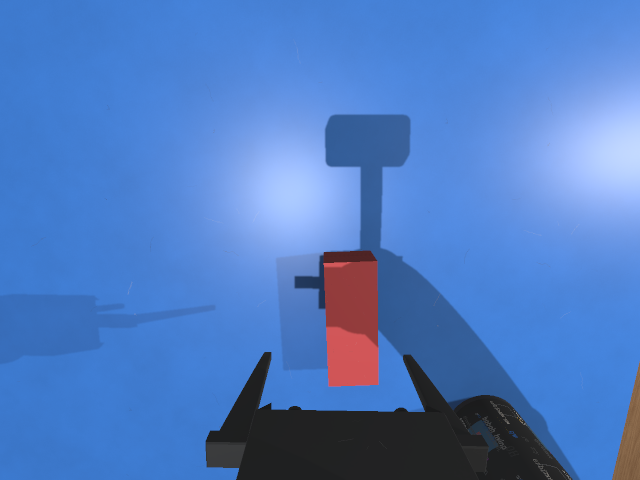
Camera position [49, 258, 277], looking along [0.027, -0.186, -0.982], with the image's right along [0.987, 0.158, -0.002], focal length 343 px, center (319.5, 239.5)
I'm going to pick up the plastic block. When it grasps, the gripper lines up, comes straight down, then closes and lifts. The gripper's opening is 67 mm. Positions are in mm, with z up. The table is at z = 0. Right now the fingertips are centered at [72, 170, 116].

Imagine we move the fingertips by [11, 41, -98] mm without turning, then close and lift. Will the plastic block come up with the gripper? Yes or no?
No
